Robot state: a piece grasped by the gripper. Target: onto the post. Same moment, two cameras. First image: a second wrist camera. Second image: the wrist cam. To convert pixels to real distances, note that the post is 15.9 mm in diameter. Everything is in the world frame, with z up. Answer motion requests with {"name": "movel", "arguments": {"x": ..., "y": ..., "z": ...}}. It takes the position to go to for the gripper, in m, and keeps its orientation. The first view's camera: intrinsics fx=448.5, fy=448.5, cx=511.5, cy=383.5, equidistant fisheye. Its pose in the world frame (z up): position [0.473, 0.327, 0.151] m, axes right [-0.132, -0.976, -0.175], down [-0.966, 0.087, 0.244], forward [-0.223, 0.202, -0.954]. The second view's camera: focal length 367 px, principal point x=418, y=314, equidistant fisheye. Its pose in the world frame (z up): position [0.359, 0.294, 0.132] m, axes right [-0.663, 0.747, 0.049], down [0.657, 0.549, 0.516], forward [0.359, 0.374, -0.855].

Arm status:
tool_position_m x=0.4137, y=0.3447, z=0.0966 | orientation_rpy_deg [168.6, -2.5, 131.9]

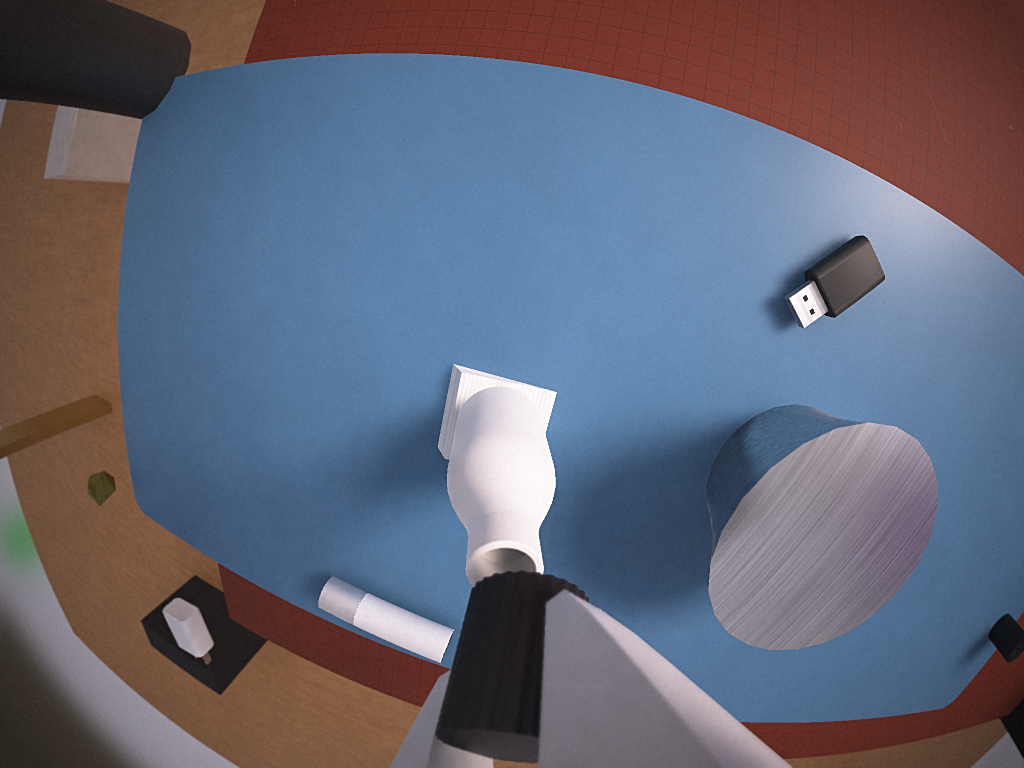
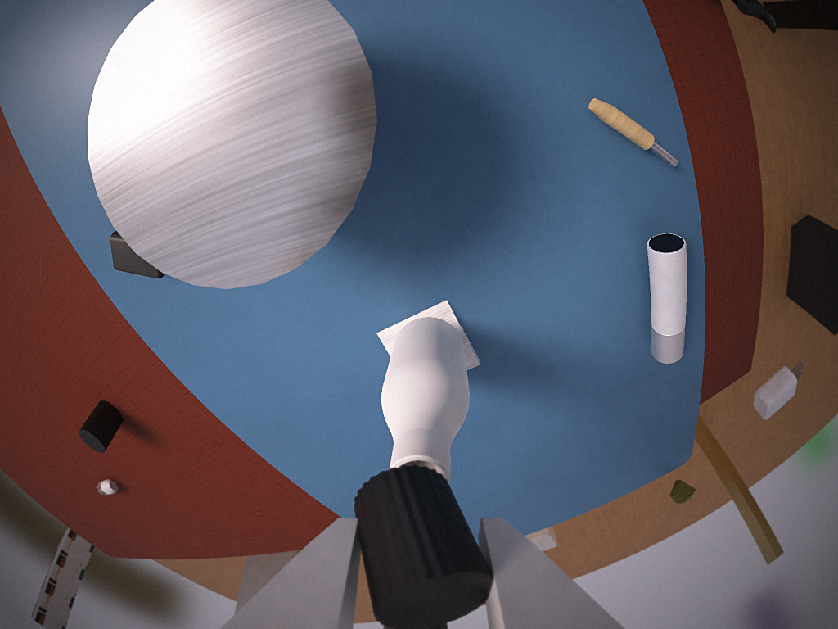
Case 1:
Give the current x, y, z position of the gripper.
x=0.4137, y=0.3447, z=0.0966
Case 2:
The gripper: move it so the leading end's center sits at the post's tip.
{"name": "movel", "arguments": {"x": 0.4145, "y": 0.3512, "z": 0.0873}}
